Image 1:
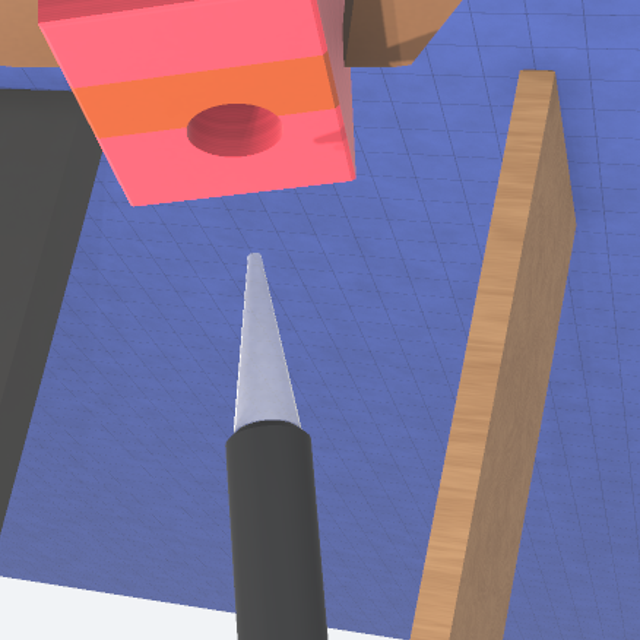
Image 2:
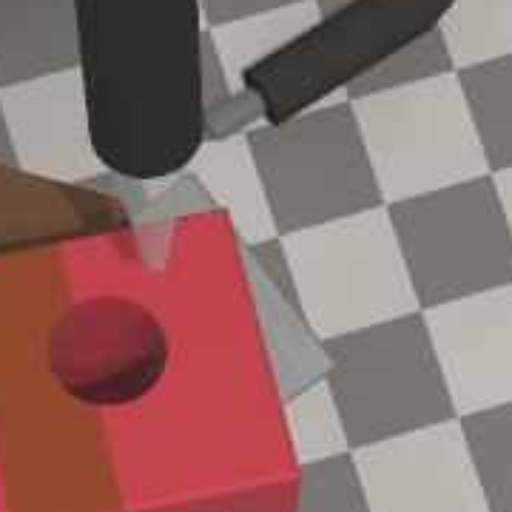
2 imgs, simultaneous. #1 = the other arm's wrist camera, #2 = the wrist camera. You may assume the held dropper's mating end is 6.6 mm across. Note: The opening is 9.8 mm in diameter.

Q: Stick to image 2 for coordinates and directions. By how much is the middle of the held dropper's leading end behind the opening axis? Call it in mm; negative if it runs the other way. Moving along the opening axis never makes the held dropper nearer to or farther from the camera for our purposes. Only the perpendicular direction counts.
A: 1.9
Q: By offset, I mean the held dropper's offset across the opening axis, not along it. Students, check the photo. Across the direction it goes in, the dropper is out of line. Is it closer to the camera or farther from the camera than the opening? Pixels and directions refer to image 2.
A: Farther
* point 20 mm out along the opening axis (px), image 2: [108, 238]
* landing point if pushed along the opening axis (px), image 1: [251, 151]
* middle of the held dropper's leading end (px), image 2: [156, 264]
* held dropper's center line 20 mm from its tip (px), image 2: [146, 131]
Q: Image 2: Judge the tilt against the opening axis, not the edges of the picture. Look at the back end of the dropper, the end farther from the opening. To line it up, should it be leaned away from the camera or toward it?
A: Toward it
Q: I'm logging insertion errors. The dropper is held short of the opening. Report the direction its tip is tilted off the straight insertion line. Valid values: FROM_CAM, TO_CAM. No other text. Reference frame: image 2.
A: TO_CAM
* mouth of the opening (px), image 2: [107, 350]
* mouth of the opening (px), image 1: [234, 131]
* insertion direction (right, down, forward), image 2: [0.01, 0.42, 0.91]
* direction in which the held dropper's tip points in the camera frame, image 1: [-0.06, -0.93, 0.35]
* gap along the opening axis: 11.9 mm
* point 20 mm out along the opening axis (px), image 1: [239, 313]
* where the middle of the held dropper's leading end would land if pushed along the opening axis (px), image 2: [153, 329]
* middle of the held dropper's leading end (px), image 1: [254, 256]
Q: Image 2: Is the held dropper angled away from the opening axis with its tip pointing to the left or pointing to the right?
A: right
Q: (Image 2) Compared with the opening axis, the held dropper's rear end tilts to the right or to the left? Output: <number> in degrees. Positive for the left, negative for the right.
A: 3
